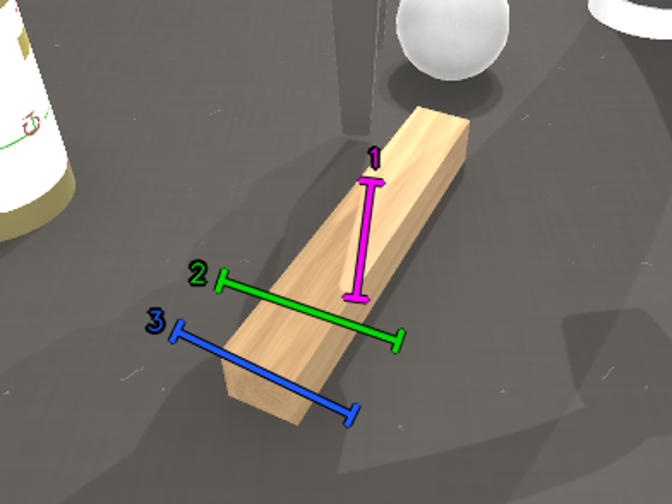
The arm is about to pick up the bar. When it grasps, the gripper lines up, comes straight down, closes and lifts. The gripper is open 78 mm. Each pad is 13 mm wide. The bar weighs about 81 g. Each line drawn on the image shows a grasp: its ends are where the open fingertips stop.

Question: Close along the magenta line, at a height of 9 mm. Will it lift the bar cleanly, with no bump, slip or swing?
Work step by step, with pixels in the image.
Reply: Open fingertips: (355, 298) and (371, 181)
Way in: a finger hits the bar at (369, 270).
Answer: No
